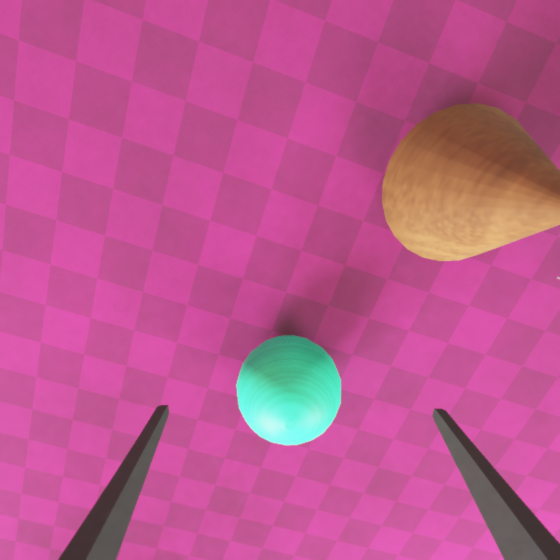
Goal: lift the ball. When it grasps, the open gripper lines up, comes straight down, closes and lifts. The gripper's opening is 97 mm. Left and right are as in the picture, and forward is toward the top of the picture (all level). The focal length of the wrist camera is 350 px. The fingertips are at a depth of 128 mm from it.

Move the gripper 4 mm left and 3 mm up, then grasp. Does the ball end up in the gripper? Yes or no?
No
